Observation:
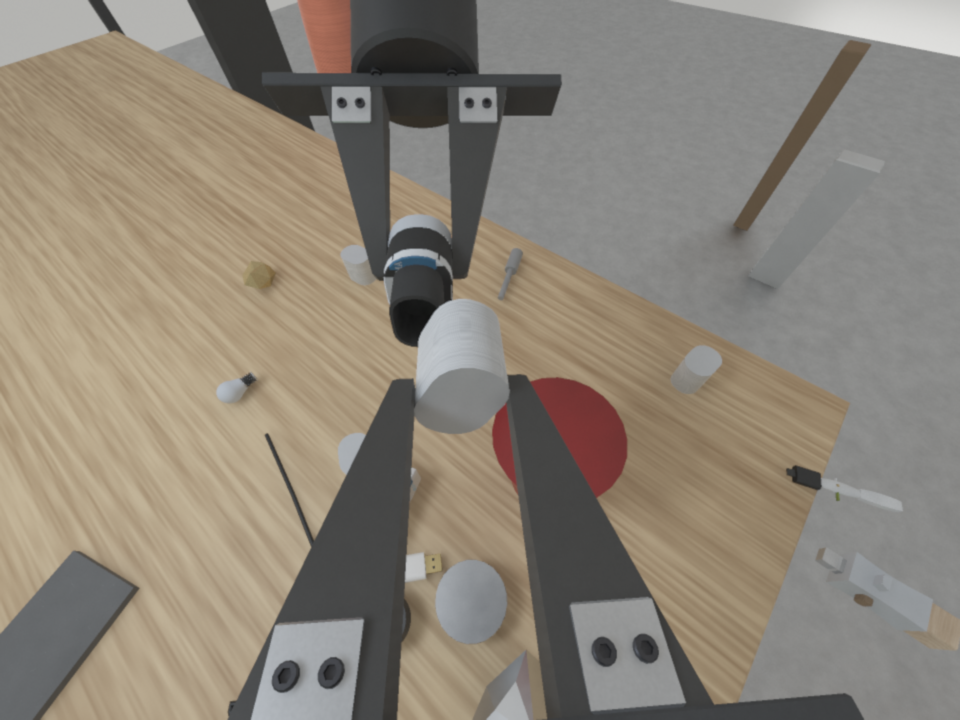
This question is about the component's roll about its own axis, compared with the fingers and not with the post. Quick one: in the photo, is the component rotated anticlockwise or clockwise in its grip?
It's rotated clockwise in its grip.
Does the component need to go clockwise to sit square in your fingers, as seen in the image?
No
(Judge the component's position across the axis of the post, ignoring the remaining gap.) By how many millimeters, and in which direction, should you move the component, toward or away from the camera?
4.8 mm away from the camera
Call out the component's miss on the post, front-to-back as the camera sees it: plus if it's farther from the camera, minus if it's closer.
-4.8 mm
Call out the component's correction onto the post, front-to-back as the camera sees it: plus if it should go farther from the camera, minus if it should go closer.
+4.8 mm
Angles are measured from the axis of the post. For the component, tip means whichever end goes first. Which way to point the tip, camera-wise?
Toward the camera.
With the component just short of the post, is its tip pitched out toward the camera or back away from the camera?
Back away from the camera
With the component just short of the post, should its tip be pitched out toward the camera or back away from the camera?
Out toward the camera
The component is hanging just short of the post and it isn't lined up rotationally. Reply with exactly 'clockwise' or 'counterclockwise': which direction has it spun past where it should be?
clockwise
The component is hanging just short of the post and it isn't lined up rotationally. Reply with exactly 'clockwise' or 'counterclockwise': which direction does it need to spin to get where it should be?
counterclockwise
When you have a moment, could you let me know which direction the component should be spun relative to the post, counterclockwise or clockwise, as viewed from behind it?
Counterclockwise
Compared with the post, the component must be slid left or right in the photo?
Left
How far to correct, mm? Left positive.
16.3 mm
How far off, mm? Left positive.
-16.3 mm
